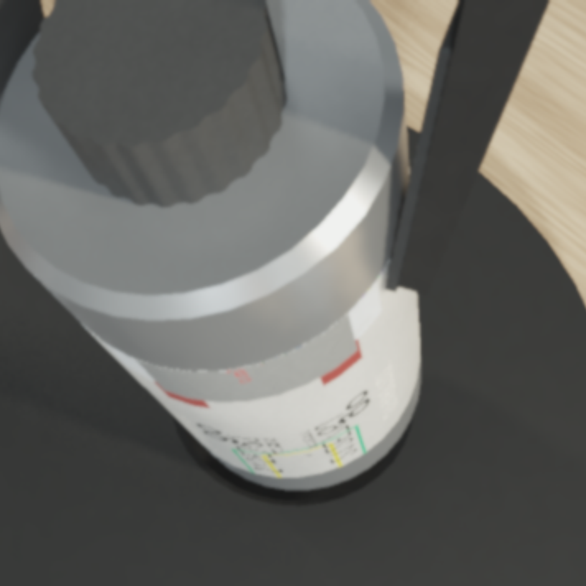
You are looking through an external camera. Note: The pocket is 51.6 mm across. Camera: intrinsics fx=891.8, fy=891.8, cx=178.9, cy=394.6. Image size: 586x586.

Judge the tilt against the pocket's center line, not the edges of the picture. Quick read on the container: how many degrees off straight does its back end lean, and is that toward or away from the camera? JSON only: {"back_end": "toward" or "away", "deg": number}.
{"back_end": "toward", "deg": 13}
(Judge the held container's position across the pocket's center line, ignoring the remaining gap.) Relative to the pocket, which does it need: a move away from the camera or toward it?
away
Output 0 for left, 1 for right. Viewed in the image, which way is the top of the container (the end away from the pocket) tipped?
0
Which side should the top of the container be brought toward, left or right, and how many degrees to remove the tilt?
Right, 10°
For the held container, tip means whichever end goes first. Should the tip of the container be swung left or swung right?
It should be swung left.
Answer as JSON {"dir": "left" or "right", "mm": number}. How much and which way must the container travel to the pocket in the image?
{"dir": "left", "mm": 1.8}
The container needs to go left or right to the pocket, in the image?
Left
